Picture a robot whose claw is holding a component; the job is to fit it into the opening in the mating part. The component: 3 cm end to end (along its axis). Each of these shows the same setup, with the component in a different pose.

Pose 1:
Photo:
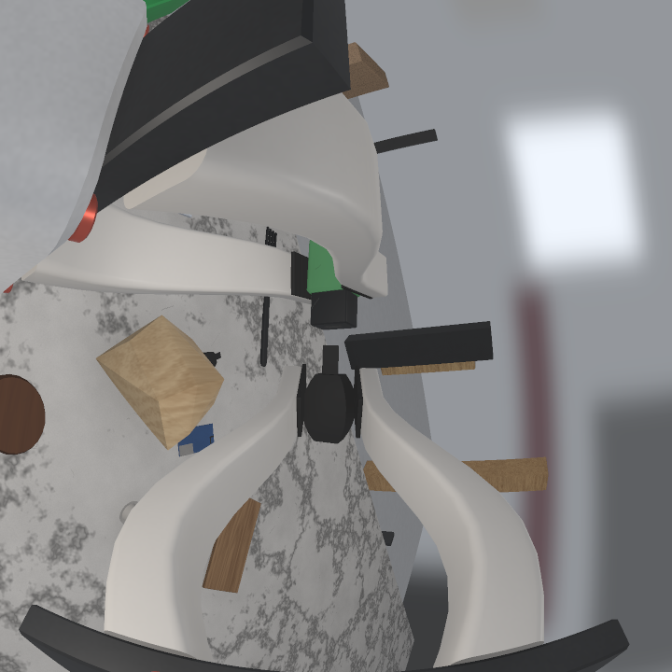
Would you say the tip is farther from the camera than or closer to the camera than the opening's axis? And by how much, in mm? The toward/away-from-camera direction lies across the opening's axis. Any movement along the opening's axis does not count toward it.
farther, 4 mm

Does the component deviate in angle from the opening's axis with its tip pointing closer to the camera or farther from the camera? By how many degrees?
closer, 9°

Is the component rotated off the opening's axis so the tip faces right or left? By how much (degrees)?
0°

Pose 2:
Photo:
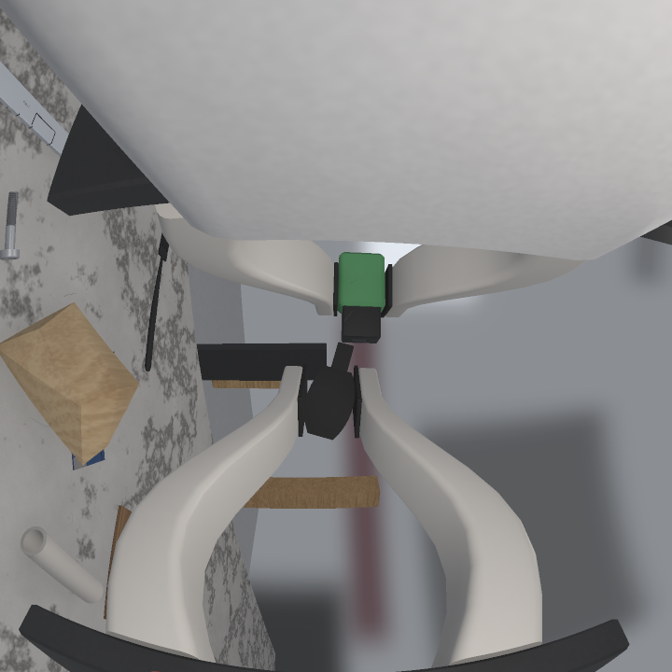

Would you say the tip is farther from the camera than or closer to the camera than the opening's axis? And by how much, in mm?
farther, 1 mm

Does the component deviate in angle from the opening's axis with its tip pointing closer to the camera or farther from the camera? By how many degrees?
farther, 4°

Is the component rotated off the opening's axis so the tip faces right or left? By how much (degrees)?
right, 14°

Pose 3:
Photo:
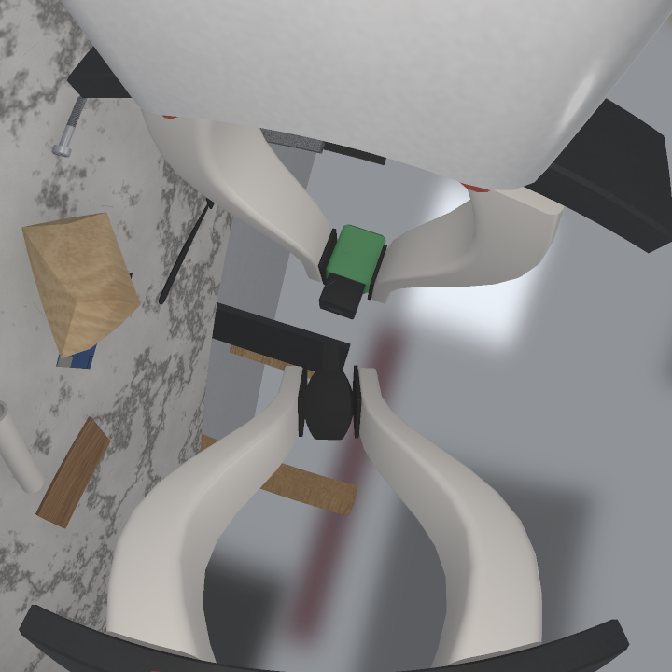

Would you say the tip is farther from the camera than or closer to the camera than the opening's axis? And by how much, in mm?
farther, 3 mm

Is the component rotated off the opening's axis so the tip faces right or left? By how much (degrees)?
left, 18°

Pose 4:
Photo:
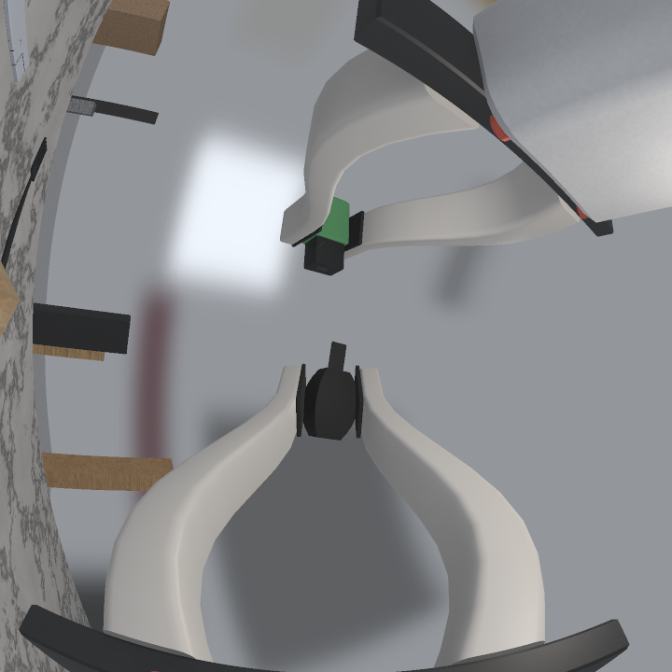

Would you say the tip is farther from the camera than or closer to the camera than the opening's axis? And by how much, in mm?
closer, 6 mm

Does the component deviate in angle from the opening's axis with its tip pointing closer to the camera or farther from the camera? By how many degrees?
farther, 3°

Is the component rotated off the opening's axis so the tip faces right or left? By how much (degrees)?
right, 6°

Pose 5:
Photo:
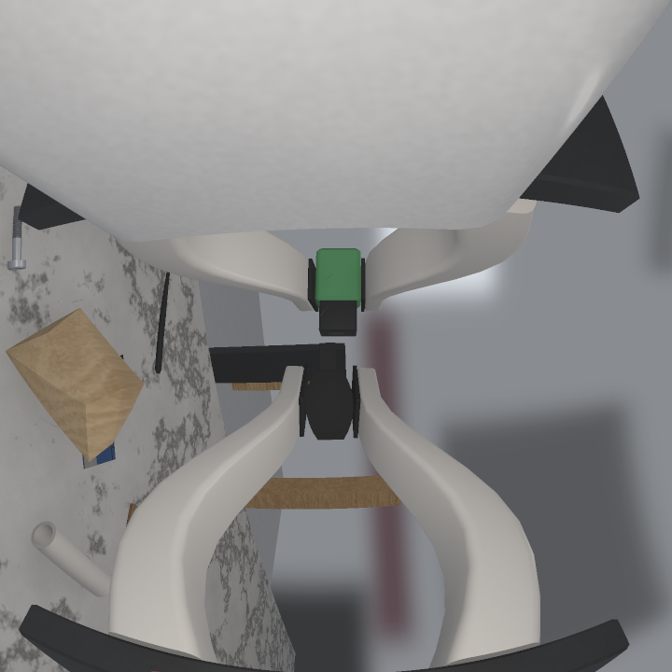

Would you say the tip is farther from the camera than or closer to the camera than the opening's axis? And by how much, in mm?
closer, 2 mm

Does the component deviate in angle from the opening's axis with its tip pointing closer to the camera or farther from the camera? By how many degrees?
0°

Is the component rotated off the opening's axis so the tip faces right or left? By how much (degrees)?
left, 3°

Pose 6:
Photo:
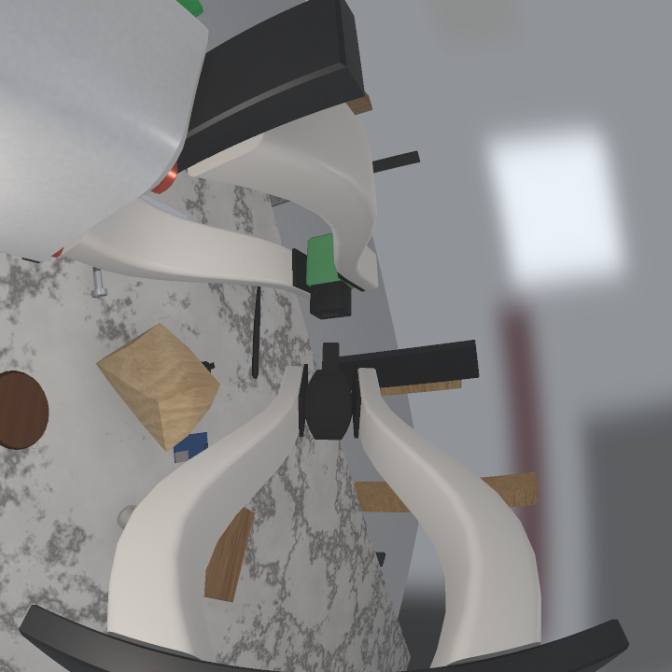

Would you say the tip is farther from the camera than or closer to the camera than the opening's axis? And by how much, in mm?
closer, 4 mm

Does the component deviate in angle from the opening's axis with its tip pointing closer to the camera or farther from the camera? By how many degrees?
closer, 1°

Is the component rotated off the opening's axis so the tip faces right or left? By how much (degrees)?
right, 1°

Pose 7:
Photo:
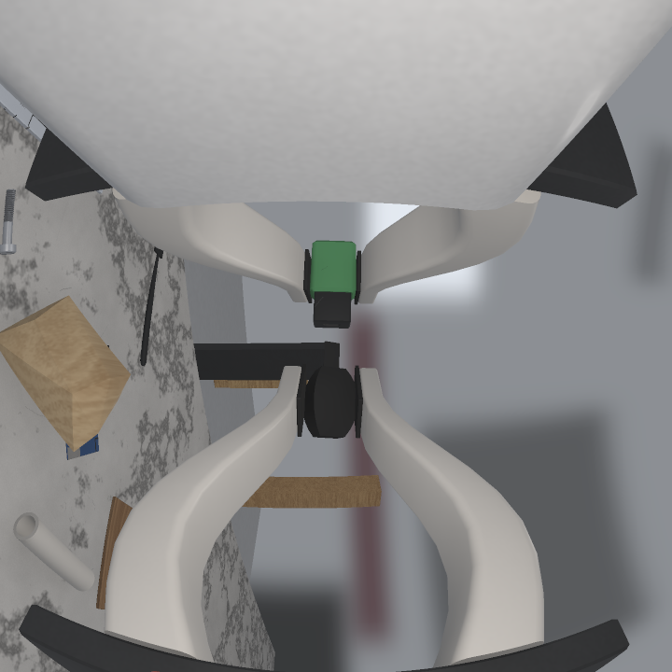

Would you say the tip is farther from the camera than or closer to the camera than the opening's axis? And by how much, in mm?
0 mm

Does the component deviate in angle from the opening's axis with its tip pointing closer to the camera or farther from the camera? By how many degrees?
farther, 8°

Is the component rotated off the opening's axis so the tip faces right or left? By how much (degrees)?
0°

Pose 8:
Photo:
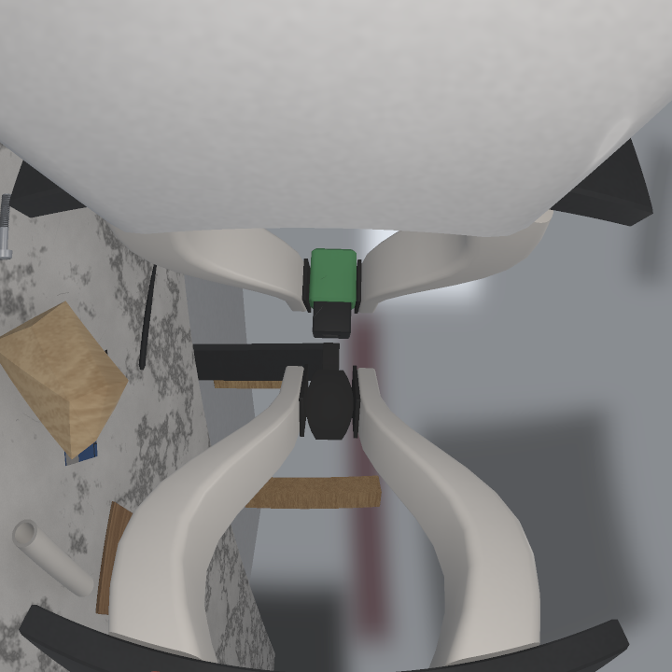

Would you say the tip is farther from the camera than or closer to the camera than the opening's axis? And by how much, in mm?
0 mm

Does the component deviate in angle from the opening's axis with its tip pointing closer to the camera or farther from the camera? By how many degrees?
0°

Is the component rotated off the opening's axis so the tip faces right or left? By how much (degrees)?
0°
